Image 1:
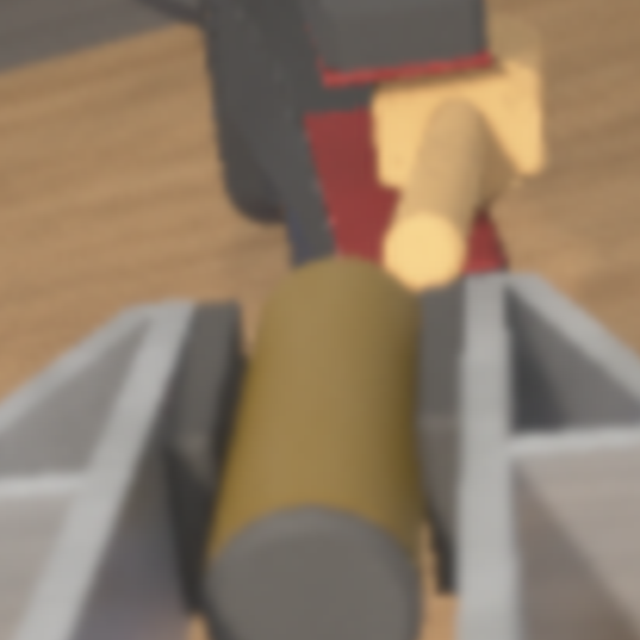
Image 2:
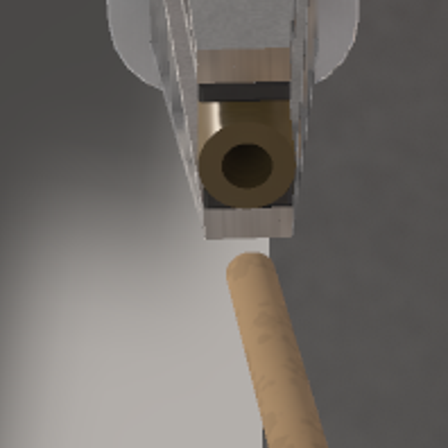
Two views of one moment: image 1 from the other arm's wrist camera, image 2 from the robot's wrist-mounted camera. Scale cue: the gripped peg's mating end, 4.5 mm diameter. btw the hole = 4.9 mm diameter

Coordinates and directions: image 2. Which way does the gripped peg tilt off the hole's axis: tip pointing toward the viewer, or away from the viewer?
toward
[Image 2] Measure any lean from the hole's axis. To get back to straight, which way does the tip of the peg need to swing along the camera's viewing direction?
Away from the camera
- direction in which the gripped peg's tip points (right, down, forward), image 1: [-0.05, 0.20, -0.98]
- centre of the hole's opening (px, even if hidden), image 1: [343, 341]
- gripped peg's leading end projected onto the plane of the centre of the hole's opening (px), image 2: [246, 203]
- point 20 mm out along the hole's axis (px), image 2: [253, 276]
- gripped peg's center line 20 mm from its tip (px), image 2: [286, 403]
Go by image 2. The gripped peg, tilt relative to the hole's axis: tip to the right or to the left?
left
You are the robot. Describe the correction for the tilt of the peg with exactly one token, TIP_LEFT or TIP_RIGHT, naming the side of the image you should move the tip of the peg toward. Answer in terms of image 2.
TIP_RIGHT
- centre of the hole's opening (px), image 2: [247, 166]
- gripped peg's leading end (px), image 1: [423, 255]
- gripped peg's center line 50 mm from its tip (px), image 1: [462, 112]
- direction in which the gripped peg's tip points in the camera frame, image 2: [-0.19, -0.56, 0.81]
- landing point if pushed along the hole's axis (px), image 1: [420, 331]
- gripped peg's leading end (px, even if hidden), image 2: [249, 269]
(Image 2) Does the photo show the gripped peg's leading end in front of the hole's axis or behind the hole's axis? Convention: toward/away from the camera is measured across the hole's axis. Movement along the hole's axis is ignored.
behind
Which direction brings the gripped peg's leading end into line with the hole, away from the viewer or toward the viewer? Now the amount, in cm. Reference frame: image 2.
toward, 0.4 cm
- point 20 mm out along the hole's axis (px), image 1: [357, 222]
